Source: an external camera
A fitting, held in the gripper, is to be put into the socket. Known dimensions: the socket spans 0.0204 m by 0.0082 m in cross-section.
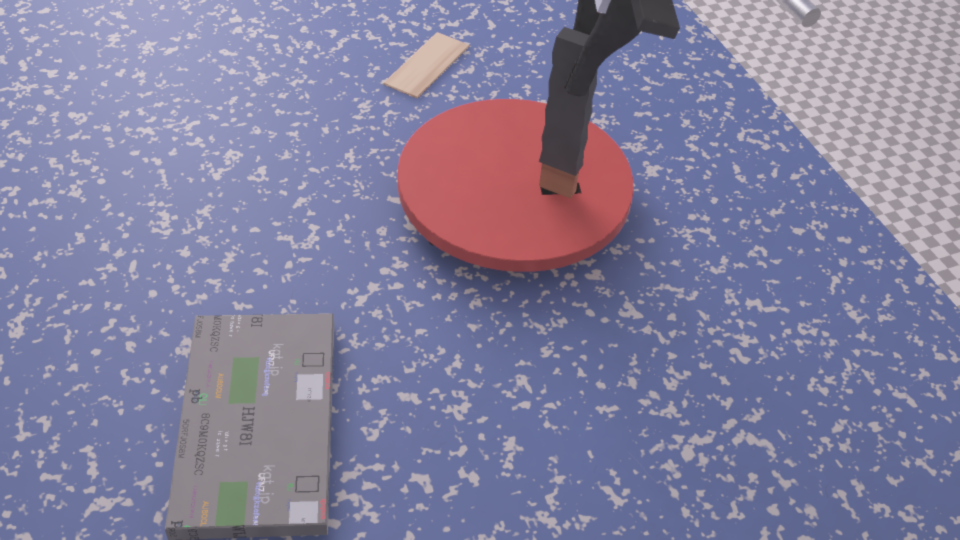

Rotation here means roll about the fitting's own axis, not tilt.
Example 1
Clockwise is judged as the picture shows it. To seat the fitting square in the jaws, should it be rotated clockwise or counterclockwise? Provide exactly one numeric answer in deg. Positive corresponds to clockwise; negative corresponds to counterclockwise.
-30
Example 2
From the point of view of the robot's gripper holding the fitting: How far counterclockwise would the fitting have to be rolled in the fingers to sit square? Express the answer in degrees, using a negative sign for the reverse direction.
30
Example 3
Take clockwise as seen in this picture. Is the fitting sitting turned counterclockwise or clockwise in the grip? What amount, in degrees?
30° clockwise
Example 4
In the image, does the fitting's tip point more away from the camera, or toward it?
away
